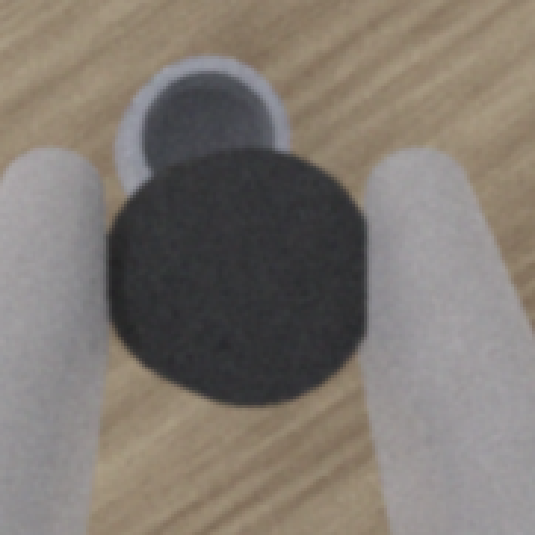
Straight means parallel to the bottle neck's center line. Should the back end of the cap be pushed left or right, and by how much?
Left, 11°
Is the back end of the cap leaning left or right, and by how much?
Right, 11°
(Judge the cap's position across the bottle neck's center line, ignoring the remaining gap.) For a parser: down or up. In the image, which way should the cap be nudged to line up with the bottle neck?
up
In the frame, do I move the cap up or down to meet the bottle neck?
up
